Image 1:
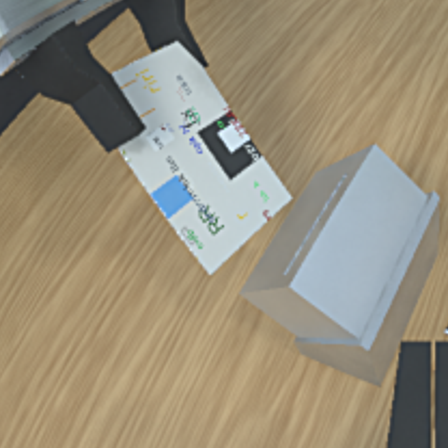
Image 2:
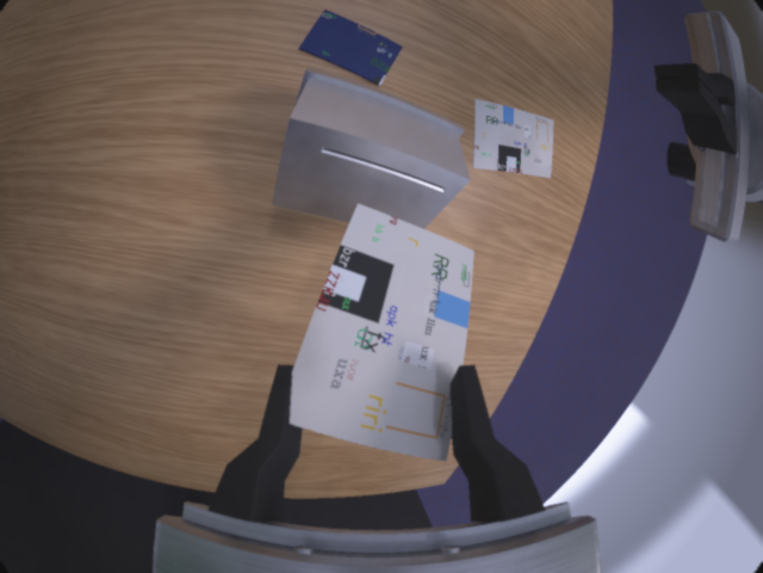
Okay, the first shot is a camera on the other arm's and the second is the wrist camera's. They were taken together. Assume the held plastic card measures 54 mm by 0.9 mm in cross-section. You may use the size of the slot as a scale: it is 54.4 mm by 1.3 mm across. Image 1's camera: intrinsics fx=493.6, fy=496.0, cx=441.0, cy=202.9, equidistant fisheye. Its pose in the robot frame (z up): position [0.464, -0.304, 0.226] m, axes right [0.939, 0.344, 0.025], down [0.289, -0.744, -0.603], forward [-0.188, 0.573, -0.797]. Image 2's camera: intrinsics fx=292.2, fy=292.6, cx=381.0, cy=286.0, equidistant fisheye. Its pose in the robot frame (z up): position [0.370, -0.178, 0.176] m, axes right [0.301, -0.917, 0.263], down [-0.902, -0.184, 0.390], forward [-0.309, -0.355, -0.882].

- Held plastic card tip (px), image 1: (253, 233)
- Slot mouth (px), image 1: (317, 220)
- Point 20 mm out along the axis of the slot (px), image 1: (282, 189)
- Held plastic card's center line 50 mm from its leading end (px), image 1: (182, 133)
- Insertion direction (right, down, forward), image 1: [0.62, 0.64, 0.45]
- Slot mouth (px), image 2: (387, 169)
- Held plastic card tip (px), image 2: (418, 227)
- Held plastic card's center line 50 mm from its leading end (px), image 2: (393, 337)
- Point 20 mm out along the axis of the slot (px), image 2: (387, 205)
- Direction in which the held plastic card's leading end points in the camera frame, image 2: [0.23, -0.83, 0.50]
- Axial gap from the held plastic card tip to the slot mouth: 17.1 mm
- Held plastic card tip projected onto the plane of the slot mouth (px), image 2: (416, 197)
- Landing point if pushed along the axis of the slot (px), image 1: (284, 259)
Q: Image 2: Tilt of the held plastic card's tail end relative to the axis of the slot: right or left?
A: Left
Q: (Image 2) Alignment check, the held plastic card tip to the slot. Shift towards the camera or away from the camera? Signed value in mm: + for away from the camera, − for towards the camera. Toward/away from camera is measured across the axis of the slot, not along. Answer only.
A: -17.9
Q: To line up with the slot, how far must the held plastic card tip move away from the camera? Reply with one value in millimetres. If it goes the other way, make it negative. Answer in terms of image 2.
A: -17.9
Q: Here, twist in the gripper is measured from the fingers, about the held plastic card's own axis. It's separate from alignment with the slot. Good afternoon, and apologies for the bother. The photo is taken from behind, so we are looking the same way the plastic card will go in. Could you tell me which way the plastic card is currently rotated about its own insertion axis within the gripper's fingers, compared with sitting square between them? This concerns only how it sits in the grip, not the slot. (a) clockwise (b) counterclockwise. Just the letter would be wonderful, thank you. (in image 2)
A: a
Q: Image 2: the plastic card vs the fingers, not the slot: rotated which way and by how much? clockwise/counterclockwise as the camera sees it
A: clockwise, 16°
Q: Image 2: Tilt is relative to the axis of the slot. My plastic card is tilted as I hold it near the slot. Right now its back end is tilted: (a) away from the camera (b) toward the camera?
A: b
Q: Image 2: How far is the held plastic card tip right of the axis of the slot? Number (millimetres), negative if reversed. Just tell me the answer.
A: +11.6
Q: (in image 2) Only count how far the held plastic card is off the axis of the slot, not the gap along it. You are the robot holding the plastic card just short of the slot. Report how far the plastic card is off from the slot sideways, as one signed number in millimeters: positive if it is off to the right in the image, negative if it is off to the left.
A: +11.6 mm
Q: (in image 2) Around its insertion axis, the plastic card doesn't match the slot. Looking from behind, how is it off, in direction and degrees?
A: Counter-clockwise by 8°
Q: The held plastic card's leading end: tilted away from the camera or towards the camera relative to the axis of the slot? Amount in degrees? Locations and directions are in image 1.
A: Towards, 6°
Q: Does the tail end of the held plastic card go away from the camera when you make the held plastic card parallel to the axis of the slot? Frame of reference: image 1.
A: No
